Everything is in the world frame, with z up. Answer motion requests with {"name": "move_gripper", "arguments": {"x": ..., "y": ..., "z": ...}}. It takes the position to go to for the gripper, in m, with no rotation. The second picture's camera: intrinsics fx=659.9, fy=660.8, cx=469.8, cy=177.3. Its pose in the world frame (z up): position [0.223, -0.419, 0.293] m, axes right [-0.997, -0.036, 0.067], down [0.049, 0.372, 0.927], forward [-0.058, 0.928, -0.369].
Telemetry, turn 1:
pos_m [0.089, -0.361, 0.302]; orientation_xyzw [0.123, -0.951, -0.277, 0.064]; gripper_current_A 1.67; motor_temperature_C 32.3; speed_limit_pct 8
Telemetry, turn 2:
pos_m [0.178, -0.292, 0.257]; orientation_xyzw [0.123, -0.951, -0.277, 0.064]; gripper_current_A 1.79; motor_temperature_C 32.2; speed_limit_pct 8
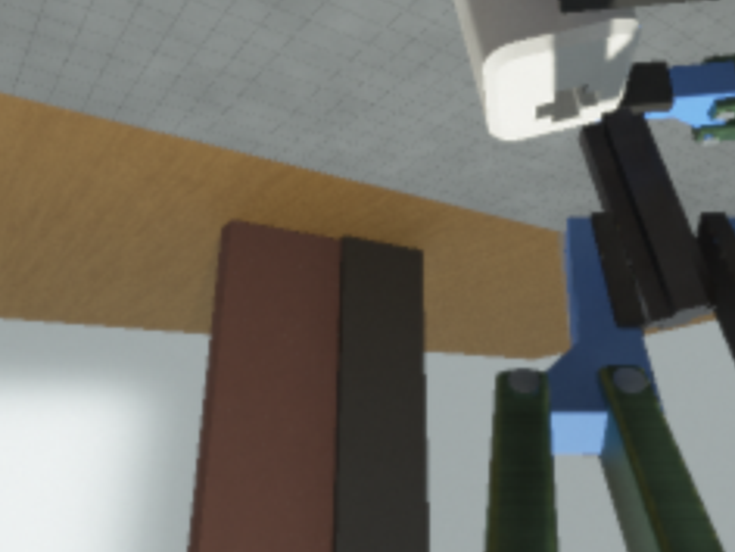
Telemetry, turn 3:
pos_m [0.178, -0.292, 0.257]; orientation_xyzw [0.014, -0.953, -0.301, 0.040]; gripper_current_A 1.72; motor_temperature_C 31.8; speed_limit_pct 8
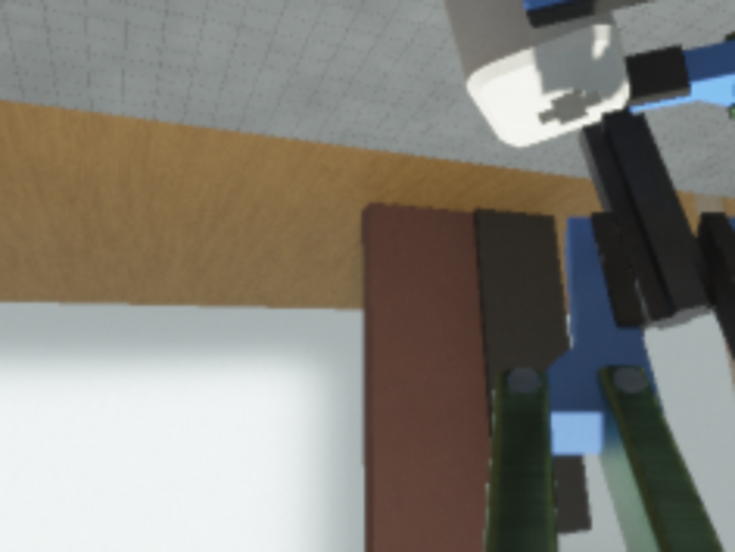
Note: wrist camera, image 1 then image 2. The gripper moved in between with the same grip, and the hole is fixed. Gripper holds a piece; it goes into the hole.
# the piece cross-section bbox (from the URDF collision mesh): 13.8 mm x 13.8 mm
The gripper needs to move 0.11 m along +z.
{"name": "move_gripper", "arguments": {"x": 0.178, "y": -0.292, "z": 0.367}}
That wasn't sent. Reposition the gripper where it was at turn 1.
{"name": "move_gripper", "arguments": {"x": 0.089, "y": -0.361, "z": 0.302}}
